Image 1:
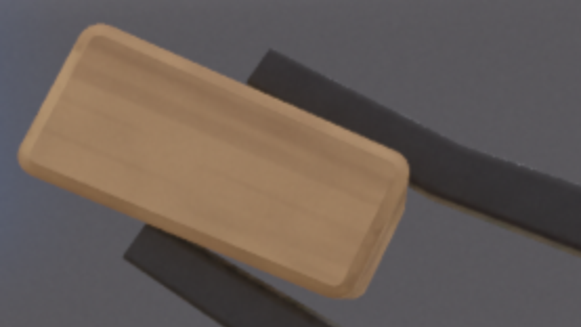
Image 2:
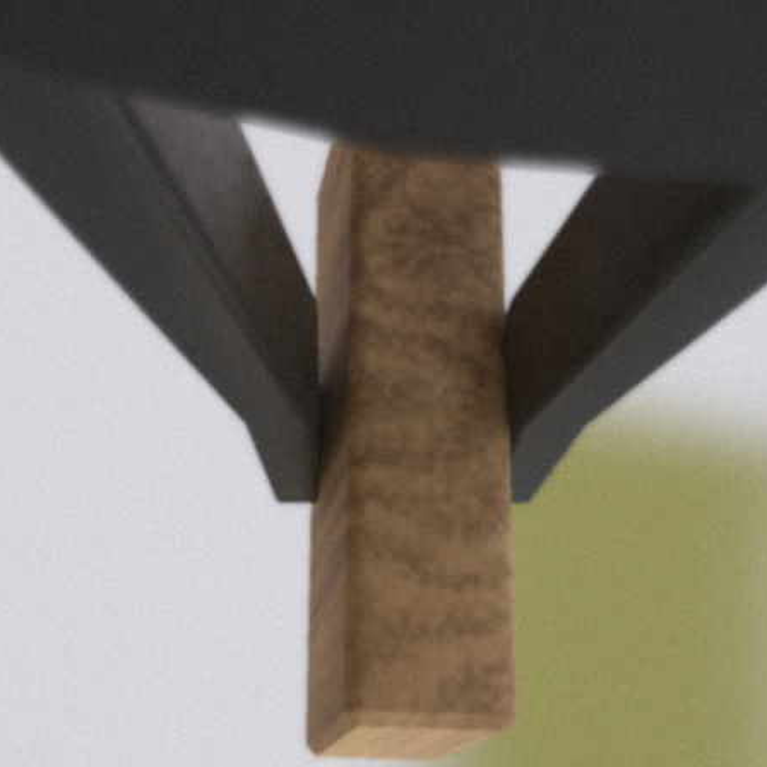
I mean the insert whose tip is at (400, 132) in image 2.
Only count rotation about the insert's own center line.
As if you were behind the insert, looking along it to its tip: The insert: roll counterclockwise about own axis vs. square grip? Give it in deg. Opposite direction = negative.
-7.9
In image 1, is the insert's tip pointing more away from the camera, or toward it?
Toward
